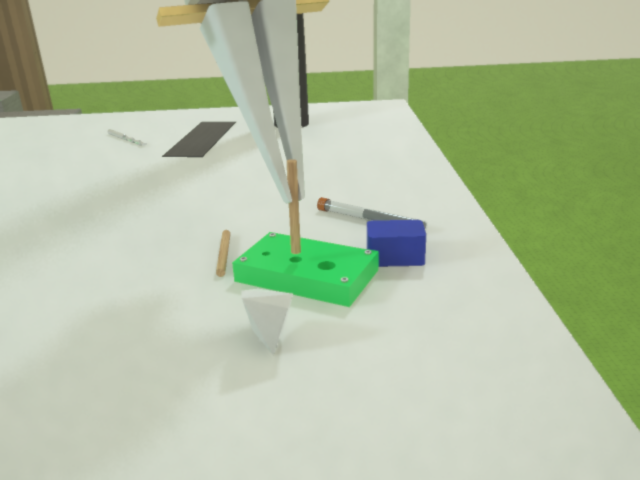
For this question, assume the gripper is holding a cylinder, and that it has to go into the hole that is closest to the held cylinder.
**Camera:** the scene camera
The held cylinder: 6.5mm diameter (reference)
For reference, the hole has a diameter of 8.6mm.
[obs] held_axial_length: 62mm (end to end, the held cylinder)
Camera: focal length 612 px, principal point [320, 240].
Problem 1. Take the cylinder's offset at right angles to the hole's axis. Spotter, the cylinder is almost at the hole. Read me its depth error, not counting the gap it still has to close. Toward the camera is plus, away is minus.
+3 mm
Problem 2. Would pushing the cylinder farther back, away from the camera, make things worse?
No
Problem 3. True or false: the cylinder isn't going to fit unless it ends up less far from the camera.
False
